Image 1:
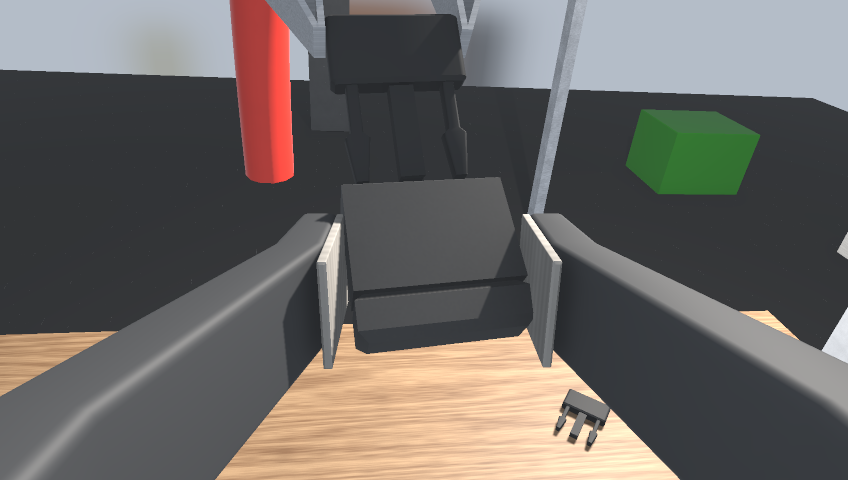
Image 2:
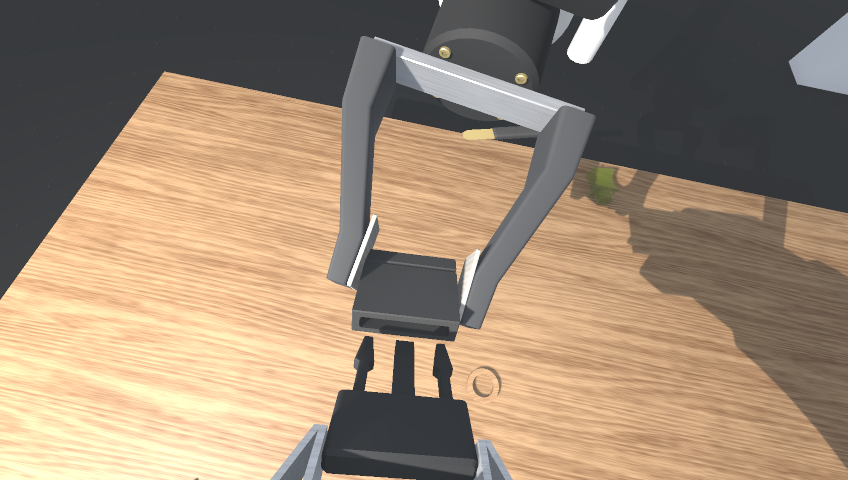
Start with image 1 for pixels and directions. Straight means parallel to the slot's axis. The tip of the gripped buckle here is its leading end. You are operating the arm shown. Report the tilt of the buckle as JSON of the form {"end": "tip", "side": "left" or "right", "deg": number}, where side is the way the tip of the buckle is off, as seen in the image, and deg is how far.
{"end": "tip", "side": "left", "deg": 3}
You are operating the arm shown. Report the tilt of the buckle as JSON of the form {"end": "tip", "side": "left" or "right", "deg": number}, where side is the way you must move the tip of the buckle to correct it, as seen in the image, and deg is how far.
{"end": "tip", "side": "right", "deg": 3}
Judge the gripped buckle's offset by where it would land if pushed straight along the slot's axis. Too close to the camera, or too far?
Too far.
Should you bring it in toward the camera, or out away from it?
In toward the camera
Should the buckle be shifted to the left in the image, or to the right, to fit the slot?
It should be shifted to the right.
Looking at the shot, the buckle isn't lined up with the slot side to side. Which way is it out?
Left
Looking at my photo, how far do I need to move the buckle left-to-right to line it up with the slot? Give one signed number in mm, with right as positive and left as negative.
+1 mm
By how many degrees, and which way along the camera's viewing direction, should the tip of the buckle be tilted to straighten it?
17° toward the camera
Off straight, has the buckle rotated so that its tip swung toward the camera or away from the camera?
Away from the camera
